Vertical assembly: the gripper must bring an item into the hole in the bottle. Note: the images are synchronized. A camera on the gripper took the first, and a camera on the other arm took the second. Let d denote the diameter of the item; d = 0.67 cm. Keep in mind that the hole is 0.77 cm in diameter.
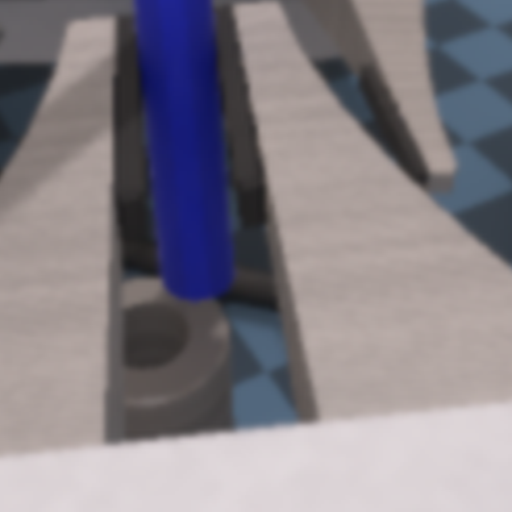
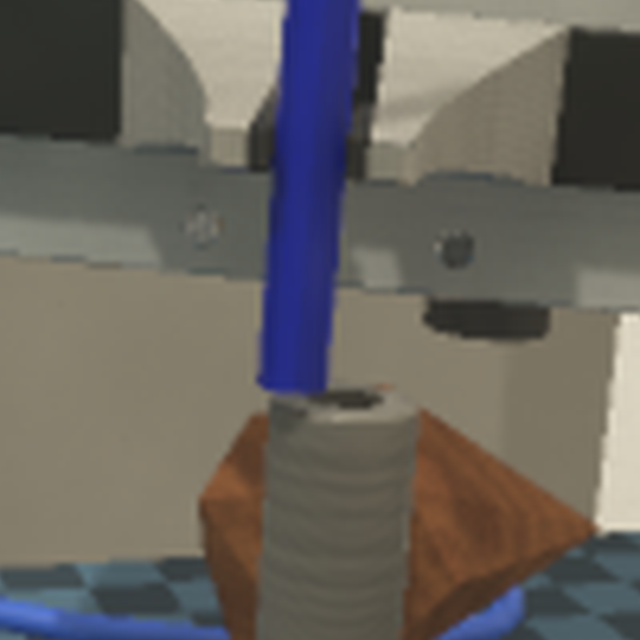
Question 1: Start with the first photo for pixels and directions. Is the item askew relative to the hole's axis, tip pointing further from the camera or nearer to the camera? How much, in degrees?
nearer, 2°
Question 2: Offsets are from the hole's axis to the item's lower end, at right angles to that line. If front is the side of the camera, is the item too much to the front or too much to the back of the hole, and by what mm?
Too much to the back, 4 mm.
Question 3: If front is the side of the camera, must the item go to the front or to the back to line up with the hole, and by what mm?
To the front, 4 mm.
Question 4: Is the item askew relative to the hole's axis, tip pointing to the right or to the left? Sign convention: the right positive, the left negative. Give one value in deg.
1
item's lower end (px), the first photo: [197, 274]
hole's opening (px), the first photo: [145, 334]
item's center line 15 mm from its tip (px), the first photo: [184, 130]
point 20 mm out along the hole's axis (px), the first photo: [129, 140]
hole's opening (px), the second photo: [345, 398]
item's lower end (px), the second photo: [292, 385]
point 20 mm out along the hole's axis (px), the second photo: [359, 191]
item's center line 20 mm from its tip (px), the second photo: [309, 171]
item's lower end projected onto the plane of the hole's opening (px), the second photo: [291, 405]
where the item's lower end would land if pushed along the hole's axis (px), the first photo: [199, 293]
